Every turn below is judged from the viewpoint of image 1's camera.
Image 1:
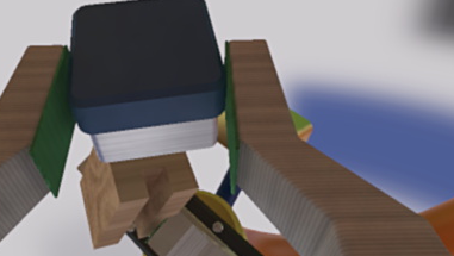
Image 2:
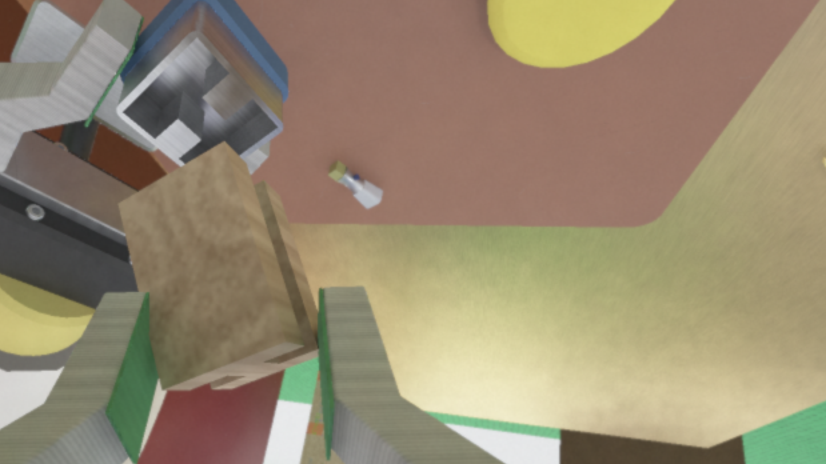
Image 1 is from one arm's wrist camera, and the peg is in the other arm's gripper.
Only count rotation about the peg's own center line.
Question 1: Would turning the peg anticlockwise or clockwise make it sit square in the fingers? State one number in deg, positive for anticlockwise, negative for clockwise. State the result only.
22
